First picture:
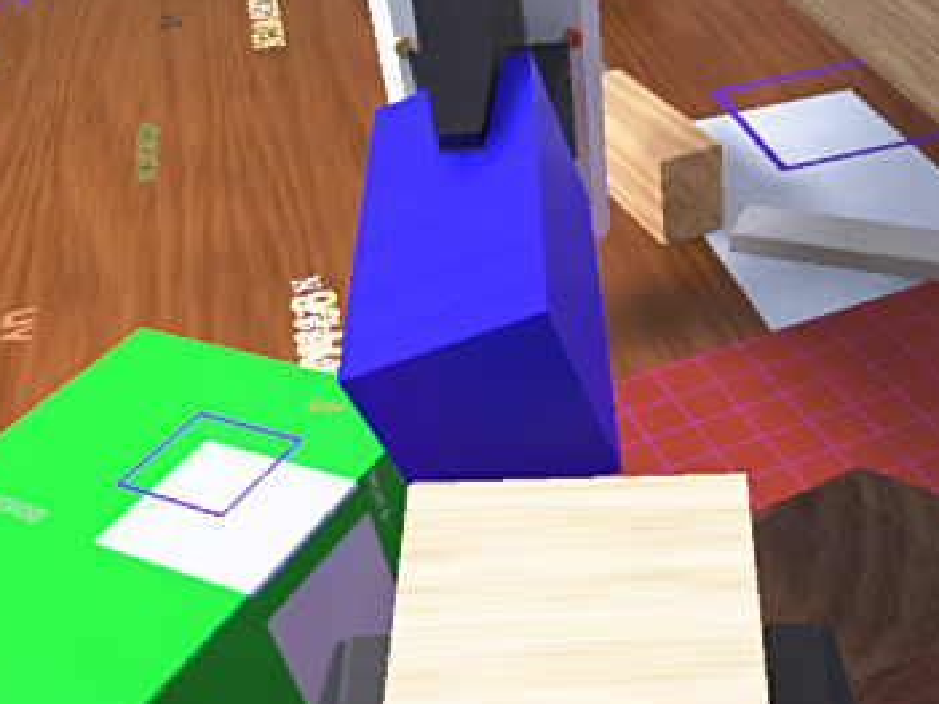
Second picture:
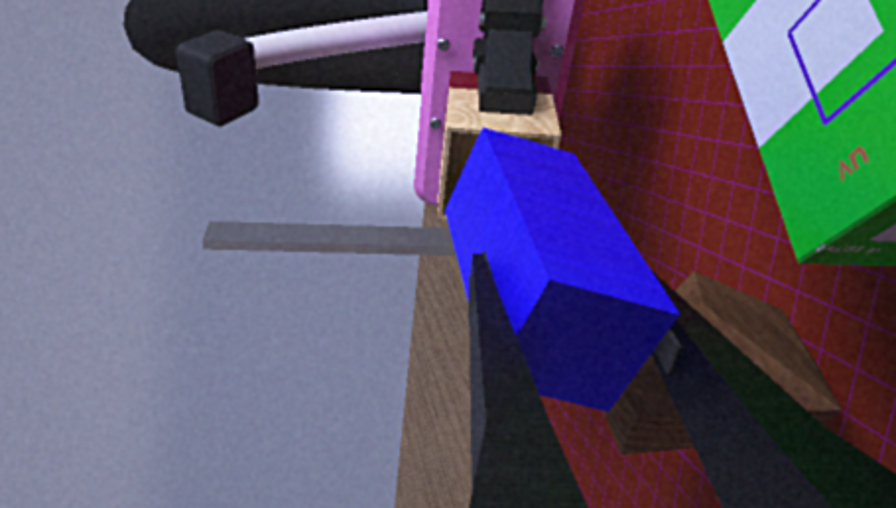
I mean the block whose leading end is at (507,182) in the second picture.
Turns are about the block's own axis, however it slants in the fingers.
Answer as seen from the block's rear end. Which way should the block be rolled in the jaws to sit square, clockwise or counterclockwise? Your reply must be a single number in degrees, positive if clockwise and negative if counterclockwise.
-17
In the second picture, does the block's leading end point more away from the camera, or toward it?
away
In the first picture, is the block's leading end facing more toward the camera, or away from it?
toward
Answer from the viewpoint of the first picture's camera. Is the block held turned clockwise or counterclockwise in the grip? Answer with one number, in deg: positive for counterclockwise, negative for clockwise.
17
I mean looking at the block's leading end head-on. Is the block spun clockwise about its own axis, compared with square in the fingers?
no
